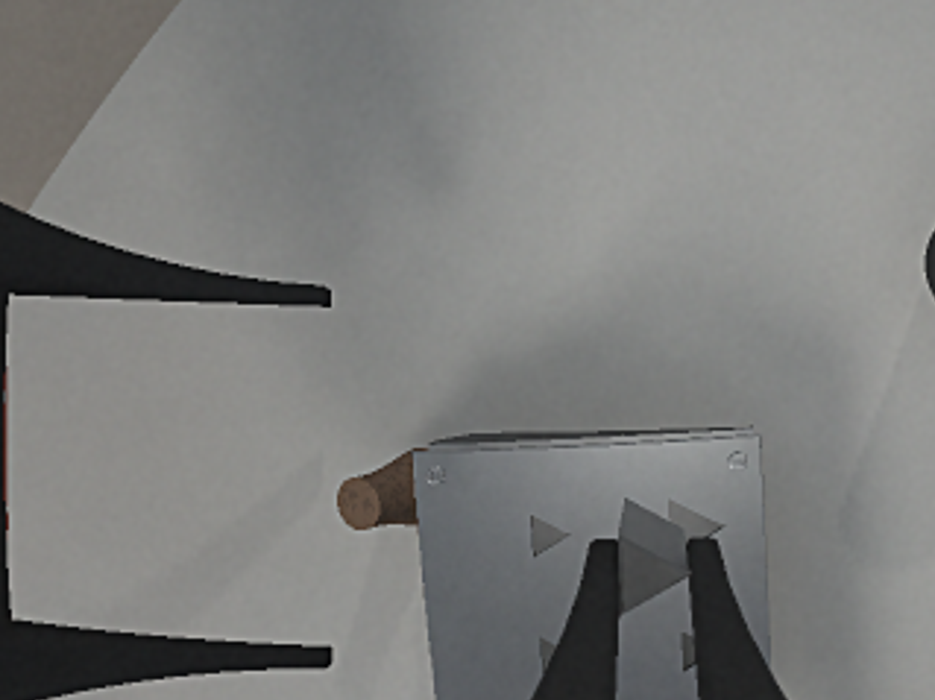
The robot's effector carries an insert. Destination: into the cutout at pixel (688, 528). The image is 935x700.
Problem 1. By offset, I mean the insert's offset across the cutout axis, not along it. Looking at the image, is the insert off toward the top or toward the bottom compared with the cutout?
It's off toward the top of the image.

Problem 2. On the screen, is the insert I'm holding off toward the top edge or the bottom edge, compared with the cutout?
top

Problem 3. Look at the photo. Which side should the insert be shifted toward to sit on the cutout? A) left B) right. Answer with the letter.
B

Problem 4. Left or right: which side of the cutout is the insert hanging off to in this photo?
left

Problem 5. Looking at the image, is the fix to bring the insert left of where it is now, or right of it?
The fix is to bring it right.
